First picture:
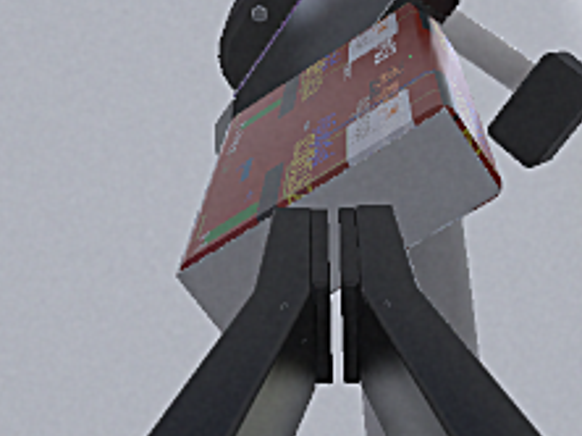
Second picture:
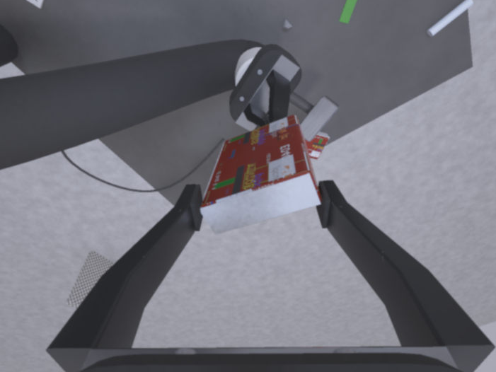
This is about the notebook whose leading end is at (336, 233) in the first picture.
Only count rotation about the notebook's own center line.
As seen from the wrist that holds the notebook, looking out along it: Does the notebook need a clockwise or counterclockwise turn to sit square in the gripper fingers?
Clockwise
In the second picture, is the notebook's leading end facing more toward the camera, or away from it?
Away
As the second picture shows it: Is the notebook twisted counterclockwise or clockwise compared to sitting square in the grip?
Counterclockwise
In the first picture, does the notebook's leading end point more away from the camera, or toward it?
Toward
